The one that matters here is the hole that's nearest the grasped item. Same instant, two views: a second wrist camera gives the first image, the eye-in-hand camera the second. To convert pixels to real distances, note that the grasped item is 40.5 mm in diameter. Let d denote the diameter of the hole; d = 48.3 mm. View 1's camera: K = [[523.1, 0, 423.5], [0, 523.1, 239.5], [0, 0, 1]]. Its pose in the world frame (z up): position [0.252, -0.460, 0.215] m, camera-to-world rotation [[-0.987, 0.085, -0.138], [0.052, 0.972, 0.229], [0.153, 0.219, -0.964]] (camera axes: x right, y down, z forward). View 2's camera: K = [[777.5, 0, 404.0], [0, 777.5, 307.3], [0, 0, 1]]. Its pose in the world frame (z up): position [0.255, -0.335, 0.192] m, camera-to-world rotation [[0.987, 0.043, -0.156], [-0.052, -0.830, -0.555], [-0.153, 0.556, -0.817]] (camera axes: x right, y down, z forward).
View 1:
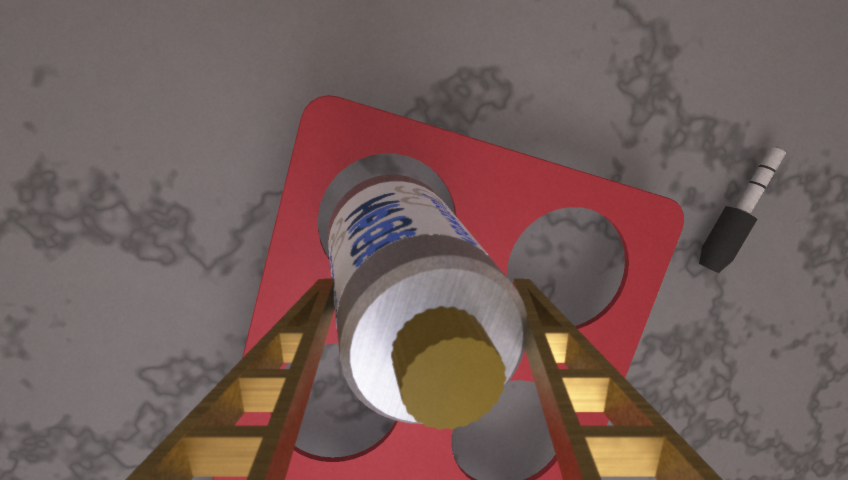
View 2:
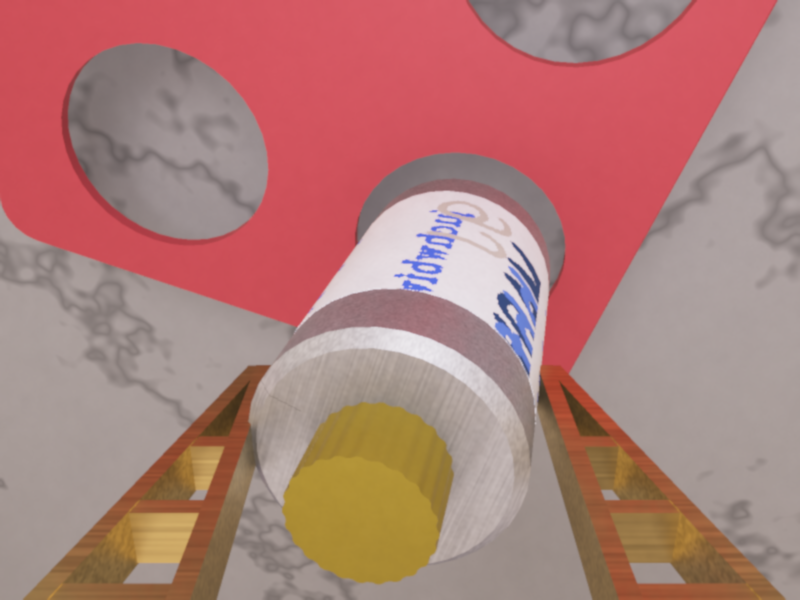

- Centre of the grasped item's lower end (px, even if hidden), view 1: (389, 233)
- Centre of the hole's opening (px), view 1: (388, 223)
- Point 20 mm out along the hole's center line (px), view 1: (394, 236)
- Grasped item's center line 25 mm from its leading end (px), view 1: (402, 262)
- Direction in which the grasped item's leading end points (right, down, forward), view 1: [-0.20, -0.35, 0.91]
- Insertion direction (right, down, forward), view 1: [-0.15, -0.22, 0.96]
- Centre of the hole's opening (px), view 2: (458, 251)
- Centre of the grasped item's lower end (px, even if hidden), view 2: (456, 266)
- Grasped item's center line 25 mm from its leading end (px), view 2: (437, 316)
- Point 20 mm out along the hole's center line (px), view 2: (448, 299)
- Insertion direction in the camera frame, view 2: [0.15, -0.56, 0.82]
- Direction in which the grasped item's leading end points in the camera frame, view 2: [0.20, -0.43, 0.88]
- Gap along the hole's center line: 8.7 mm
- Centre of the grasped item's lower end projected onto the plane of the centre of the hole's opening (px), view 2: (460, 246)
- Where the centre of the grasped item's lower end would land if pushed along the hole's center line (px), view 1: (387, 227)

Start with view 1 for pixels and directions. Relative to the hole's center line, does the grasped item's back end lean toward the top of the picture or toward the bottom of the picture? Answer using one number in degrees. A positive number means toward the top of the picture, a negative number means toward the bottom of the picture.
-8

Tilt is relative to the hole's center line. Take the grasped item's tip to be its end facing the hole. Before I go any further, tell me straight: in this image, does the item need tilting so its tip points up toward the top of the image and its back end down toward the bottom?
No

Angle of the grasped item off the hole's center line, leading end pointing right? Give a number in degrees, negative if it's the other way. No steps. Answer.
-3

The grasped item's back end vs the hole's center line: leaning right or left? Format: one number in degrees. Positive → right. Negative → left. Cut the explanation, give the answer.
3

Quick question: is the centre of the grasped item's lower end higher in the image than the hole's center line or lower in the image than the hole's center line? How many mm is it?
1.4 mm lower

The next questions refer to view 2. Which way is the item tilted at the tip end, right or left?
Right
